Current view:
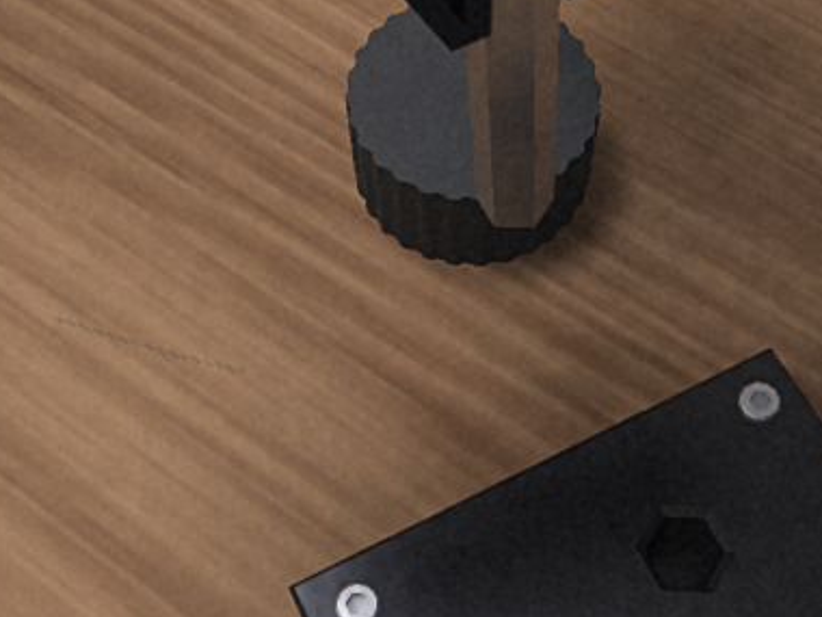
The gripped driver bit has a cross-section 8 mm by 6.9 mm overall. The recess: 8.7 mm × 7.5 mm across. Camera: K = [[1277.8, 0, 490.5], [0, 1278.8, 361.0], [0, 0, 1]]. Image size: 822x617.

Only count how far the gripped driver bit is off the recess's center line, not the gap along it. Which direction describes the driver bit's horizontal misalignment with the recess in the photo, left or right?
Left
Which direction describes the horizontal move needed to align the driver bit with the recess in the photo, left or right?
Right
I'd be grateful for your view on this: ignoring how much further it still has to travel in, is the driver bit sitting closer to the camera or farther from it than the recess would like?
farther
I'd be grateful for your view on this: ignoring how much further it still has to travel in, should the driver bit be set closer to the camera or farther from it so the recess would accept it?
closer
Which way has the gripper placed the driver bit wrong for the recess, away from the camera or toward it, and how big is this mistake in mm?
Away from the camera, 26.2 mm.
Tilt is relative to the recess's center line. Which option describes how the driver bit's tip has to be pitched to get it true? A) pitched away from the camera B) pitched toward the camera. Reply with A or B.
B
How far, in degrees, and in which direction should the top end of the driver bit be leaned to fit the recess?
3° to the right
